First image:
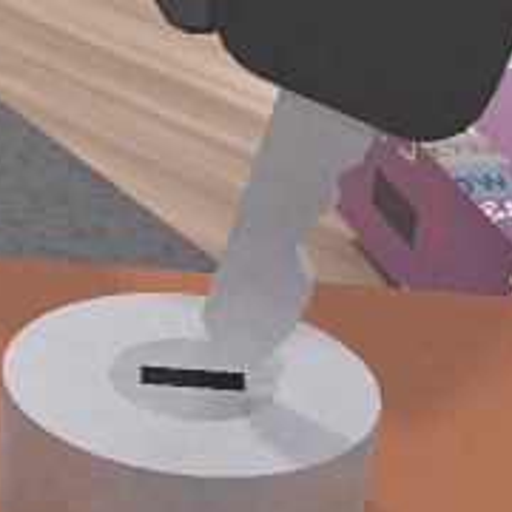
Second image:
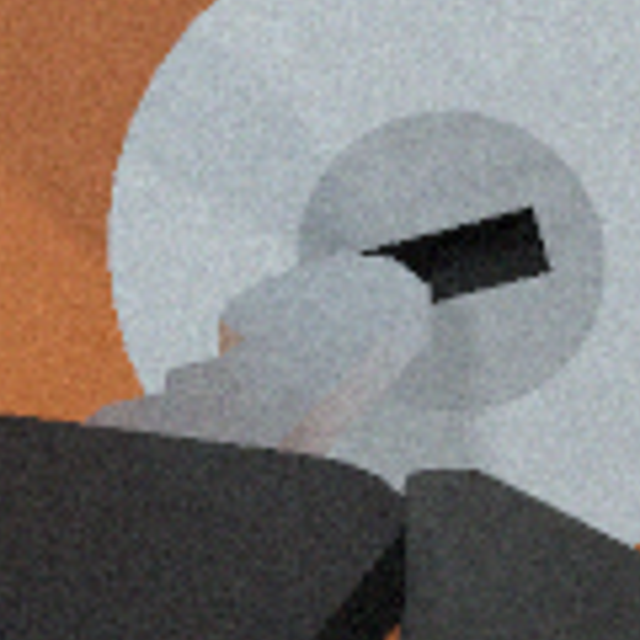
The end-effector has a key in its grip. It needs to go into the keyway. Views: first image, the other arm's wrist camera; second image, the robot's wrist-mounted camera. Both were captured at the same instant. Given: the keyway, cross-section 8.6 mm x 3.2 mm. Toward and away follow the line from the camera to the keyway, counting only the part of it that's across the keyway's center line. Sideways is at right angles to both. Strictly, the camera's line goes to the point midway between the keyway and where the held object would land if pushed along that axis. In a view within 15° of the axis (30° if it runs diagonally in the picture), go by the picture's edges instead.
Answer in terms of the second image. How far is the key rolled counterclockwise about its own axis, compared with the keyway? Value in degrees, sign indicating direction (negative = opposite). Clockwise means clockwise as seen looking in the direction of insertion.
-18
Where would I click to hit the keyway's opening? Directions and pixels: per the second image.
(449, 263)
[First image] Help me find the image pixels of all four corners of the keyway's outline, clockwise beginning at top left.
(140, 366), (244, 373), (246, 392), (141, 384)
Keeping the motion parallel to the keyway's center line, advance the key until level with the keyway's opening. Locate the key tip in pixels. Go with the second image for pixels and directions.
(373, 270)
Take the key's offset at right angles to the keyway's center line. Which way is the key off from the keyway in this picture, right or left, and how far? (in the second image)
Left, 3.0 mm
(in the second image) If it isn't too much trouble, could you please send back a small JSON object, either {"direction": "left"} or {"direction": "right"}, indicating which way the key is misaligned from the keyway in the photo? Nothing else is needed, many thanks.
{"direction": "left"}
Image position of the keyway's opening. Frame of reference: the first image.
(193, 378)
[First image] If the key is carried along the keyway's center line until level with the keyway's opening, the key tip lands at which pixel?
(234, 385)
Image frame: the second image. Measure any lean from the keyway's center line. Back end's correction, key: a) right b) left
a
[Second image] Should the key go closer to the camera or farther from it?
Closer
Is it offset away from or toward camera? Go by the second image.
Away
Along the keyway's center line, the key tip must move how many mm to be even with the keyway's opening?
1.9 mm
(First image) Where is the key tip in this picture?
(237, 364)
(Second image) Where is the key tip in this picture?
(366, 281)
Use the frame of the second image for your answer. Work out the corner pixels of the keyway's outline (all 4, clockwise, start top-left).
(348, 254), (532, 205), (552, 272), (368, 320)
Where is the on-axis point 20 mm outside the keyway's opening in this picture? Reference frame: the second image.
(390, 399)
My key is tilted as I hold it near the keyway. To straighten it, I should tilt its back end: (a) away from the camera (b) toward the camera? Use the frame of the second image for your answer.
b
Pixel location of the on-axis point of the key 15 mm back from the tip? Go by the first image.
(299, 194)
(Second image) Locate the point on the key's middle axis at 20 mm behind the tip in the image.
(191, 450)
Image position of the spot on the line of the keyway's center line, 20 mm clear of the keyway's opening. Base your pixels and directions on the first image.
(218, 141)
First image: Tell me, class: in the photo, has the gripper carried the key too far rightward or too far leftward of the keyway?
It has carried it too far rightward.
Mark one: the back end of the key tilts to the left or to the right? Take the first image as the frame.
right
